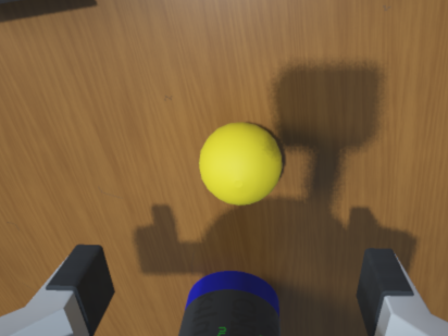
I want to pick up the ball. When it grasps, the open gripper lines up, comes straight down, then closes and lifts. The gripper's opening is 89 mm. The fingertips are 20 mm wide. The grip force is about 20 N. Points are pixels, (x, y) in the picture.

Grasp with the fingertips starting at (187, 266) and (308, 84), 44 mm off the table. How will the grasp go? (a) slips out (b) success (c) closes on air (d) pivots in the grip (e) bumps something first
c
